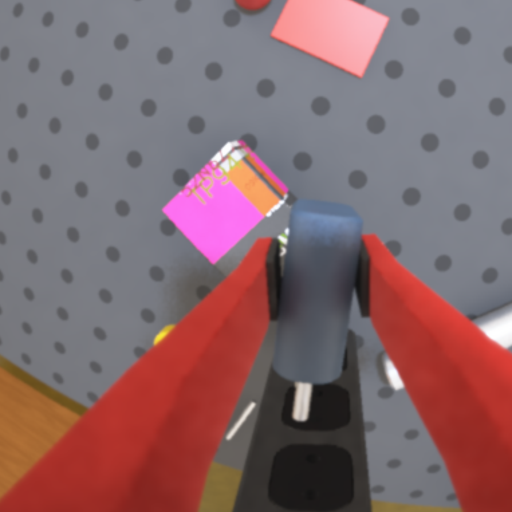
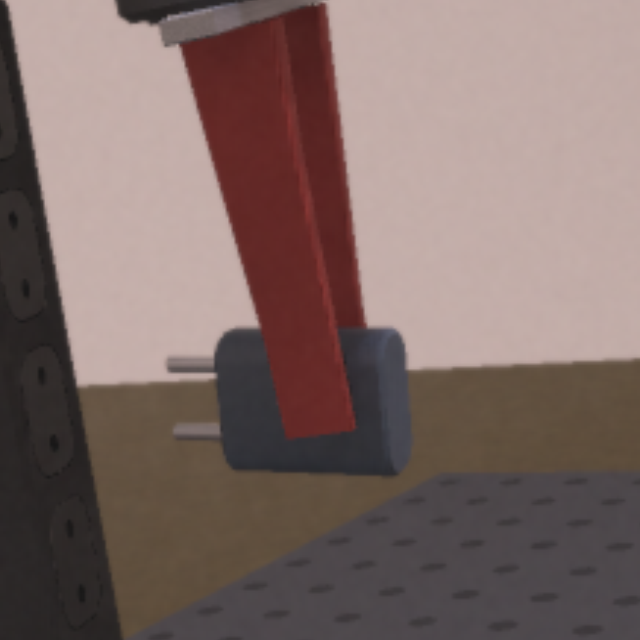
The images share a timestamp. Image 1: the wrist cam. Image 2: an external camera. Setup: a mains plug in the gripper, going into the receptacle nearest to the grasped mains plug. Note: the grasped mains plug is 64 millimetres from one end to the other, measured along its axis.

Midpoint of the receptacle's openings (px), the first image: (311, 475)
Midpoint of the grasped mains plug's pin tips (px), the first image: (300, 401)
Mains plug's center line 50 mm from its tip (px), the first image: (319, 254)
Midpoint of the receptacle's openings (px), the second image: (48, 410)
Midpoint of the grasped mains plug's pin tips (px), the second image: (171, 398)
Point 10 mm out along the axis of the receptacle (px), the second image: (81, 406)
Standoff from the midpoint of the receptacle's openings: 35.4 mm
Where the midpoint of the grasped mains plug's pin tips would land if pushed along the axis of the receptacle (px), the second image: (52, 411)
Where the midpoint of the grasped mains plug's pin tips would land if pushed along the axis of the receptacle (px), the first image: (303, 473)
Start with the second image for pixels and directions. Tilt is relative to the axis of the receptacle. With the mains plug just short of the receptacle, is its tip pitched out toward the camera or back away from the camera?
Back away from the camera
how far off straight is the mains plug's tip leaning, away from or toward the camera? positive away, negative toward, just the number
+6°
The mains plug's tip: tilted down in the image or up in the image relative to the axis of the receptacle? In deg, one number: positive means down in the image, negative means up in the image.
-7
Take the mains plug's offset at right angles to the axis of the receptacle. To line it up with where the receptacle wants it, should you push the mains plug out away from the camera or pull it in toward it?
Pull in
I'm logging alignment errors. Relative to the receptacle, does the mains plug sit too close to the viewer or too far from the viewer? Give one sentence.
It sits too far from the viewer.
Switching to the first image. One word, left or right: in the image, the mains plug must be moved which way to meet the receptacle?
right
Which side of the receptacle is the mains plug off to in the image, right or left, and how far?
Left, 2.9 mm
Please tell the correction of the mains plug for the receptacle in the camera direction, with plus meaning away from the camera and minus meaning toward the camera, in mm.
-1.2 mm
